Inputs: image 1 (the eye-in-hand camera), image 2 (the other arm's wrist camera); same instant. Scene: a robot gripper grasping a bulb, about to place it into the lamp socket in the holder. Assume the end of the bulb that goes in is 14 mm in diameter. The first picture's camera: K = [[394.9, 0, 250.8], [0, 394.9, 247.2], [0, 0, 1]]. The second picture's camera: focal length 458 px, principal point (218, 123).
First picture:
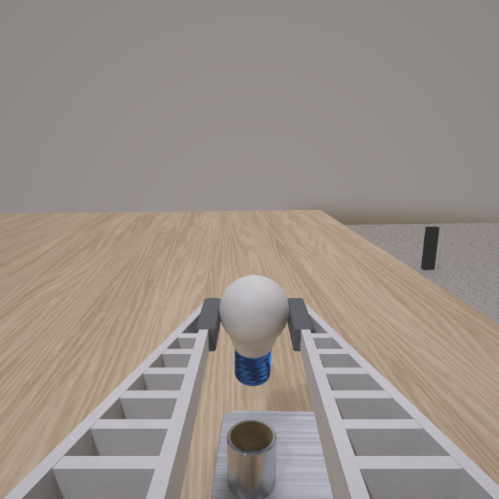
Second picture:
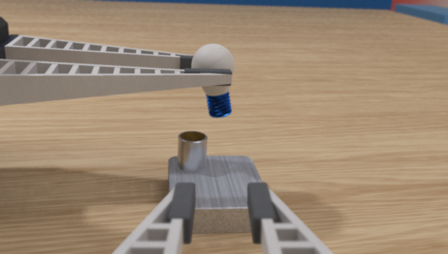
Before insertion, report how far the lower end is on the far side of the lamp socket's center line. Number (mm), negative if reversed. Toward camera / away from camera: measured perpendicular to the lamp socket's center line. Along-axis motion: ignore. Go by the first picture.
15.8
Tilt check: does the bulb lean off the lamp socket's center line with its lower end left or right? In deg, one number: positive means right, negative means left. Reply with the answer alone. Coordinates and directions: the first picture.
-1
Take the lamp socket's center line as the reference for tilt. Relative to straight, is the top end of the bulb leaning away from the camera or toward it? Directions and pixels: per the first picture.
It leans 12 degrees toward the camera.
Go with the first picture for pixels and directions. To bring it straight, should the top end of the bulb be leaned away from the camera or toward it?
Lean it 12 degrees away from the camera.
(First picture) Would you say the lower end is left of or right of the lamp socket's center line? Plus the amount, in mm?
right, 0.4 mm
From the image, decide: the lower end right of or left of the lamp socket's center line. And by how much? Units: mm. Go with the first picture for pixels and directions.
right, 0.4 mm
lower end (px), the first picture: (252, 373)
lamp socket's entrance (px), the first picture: (251, 435)
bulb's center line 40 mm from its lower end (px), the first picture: (254, 283)
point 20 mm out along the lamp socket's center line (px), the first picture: (251, 385)
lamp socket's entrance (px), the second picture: (192, 136)
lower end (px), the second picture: (220, 113)
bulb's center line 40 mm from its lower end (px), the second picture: (210, 47)
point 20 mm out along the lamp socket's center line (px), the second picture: (194, 104)
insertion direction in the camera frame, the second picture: [-0.06, 0.93, 0.36]
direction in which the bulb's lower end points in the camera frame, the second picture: [0.15, 0.90, 0.40]
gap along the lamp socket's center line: 14.6 mm
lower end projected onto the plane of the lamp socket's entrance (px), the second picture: (219, 136)
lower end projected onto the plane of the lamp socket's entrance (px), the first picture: (252, 406)
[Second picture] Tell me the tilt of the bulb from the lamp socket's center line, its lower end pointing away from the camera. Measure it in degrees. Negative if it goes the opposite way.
3
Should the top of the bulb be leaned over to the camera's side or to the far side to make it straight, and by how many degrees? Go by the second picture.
To the far side, 3 degrees.
